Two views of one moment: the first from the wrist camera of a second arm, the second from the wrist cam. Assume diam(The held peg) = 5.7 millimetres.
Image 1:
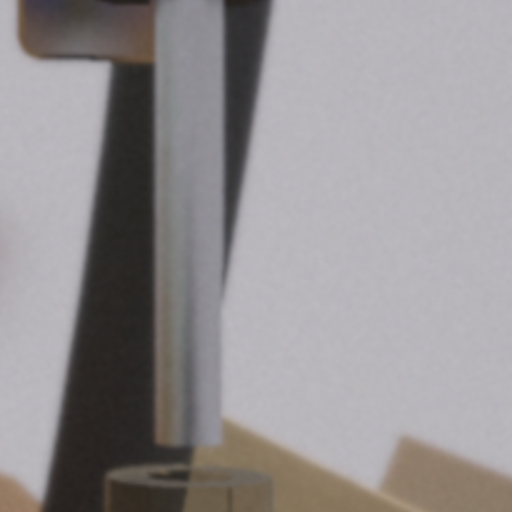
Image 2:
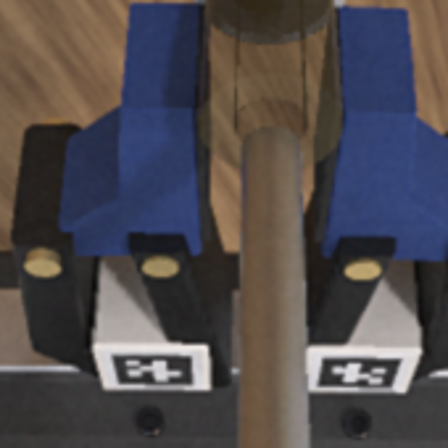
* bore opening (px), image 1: (189, 475)
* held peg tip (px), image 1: (189, 442)
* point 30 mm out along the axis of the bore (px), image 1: (189, 123)
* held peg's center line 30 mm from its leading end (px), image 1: (189, 90)
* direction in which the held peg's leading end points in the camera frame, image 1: [0.00, 1.00, 0.00]
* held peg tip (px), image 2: (271, 146)
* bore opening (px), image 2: (271, 126)
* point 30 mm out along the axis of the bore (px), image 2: (273, 390)
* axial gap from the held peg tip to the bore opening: 3 mm
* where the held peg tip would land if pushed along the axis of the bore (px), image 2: (271, 126)
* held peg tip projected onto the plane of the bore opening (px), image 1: (189, 475)
